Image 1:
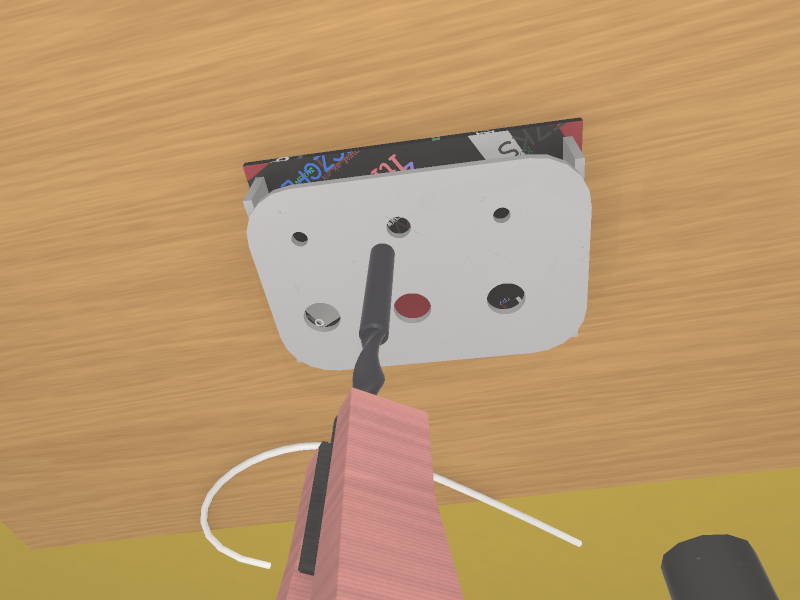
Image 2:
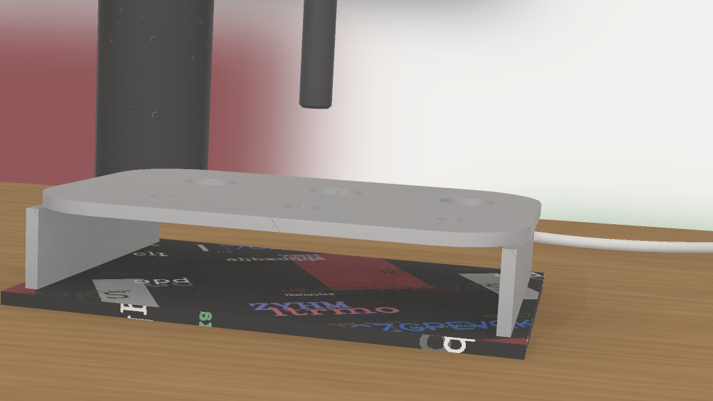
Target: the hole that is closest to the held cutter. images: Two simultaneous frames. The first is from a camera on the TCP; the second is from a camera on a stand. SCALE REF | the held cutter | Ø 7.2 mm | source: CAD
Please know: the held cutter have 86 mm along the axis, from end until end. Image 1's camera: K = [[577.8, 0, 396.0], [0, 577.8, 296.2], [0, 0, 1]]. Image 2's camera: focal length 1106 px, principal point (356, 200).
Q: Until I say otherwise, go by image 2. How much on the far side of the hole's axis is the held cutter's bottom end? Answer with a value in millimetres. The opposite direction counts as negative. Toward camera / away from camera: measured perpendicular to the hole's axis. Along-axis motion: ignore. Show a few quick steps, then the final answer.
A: Image 2: leading end at (315, 108), hole at (301, 207)
Image 1: leading end at (382, 252), hole at (398, 227)
Let g be the gap along the axis, d the offset away from image 2's camera, and s the offset to the right in image 2
s ≈ 2.0 mm
In image 2 it looks 22.0 mm out along the axis: 0.99 g + 0.14 d = 22.0
In image 1 it looks 7.6 mm out along the axis: 0.49 g + 0.78 d + 0.39 s = 7.6
Solving: g = 23.0 mm, d = -5.7 mm
Answer: -5.7
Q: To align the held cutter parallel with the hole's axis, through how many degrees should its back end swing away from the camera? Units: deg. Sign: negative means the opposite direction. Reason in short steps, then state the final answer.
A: If it were straight, the held cutter would be seen about 87° from end-on
It's seen about 87° from end-on
Its back end leans 87 - 87 = 0°
Answer: 0
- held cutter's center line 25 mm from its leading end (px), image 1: (377, 302)
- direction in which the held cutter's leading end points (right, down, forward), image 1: [0.04, -0.58, 0.81]
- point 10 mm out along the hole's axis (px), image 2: (303, 163)
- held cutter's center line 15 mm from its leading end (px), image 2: (318, 39)
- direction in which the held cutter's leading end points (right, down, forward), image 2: [-0.05, 0.99, 0.13]
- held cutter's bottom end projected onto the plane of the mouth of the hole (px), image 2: (310, 211)
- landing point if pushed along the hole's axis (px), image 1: (386, 215)
